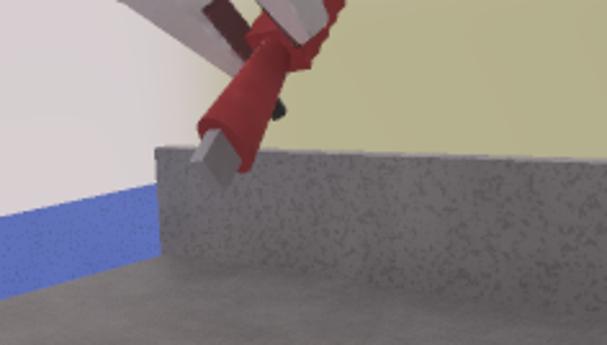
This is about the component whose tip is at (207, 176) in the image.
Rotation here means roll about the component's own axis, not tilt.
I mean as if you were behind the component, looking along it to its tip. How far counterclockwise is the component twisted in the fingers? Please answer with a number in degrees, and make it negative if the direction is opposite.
+28
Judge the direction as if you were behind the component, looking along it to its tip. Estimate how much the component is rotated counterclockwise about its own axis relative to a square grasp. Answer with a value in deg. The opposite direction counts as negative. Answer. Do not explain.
+28
